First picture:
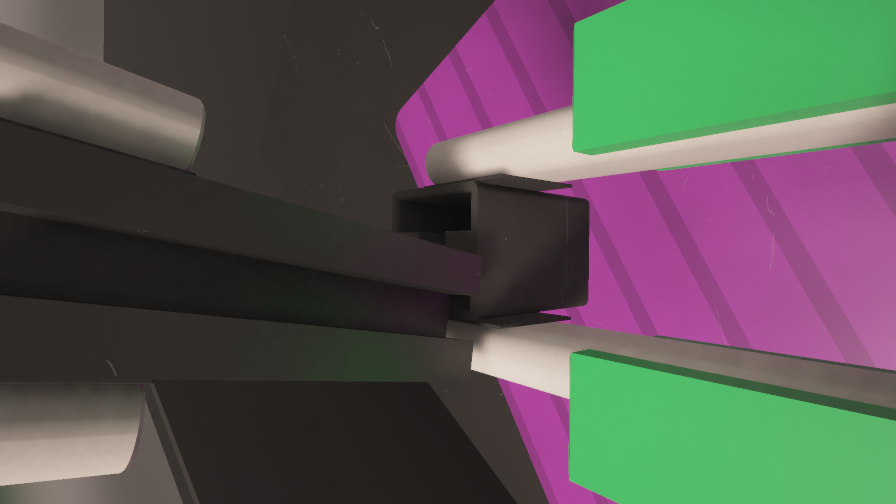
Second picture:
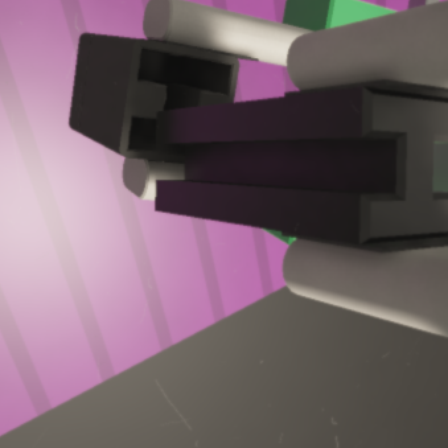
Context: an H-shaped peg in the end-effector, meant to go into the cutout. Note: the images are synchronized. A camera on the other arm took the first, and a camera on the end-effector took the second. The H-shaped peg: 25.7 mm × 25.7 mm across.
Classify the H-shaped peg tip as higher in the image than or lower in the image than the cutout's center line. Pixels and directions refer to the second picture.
Lower

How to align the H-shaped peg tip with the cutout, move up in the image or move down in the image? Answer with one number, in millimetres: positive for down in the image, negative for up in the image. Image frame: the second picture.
-12.9
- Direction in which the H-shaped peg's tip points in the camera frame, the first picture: [0.70, 0.19, 0.68]
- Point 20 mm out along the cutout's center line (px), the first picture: (358, 249)
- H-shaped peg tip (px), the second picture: (198, 162)
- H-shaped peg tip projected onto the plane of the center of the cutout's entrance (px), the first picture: (445, 314)
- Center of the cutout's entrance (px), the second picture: (182, 105)

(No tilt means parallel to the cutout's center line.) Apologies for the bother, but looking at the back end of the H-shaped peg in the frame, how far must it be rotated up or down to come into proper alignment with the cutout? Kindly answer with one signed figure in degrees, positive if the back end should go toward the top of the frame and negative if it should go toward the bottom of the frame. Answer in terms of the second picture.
-11°

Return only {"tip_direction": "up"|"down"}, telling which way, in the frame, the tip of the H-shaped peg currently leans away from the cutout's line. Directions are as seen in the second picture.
{"tip_direction": "down"}
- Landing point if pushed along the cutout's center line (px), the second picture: (194, 160)
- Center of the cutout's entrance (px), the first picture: (430, 250)
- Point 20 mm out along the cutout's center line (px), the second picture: (217, 115)
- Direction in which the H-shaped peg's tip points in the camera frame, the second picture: [-0.64, -0.02, 0.77]
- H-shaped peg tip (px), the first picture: (437, 315)

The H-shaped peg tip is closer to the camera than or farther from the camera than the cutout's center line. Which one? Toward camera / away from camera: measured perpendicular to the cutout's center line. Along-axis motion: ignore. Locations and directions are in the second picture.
Farther

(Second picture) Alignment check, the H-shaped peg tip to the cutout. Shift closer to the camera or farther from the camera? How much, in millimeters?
Closer, 8.9 mm

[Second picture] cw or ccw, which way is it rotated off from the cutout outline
ccw

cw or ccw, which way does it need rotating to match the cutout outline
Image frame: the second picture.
cw
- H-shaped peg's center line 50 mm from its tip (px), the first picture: (204, 282)

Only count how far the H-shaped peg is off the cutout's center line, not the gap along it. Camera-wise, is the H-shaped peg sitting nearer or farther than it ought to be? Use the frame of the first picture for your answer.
nearer
